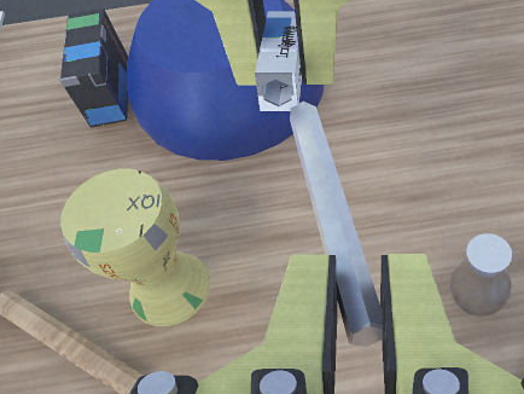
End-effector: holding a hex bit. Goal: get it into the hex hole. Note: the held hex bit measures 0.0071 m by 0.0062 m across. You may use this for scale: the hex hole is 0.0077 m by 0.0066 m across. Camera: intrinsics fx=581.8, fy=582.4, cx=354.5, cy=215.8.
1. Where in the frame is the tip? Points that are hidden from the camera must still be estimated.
(302, 112)
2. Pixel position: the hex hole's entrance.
(277, 93)
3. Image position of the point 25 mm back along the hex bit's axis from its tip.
(323, 182)
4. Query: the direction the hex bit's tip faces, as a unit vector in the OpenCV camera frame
[-0.23, -0.70, 0.67]
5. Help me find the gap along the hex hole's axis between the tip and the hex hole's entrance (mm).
0.8 mm
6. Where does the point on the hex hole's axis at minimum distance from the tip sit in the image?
(276, 95)
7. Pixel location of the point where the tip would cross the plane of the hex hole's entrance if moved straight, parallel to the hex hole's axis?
(302, 110)
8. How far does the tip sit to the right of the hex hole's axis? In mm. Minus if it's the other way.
6.5
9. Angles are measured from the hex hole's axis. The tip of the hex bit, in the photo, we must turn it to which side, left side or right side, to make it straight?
right
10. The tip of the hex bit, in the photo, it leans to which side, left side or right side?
left
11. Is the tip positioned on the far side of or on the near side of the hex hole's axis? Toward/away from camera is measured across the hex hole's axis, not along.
Far side
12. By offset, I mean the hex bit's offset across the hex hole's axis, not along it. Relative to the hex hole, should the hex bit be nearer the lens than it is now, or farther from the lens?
Nearer
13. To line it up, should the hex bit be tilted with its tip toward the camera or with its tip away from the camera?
Tilt it 3° with its tip toward the camera.
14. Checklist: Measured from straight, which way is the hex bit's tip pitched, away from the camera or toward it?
The tip is pitched 3° away from the camera.
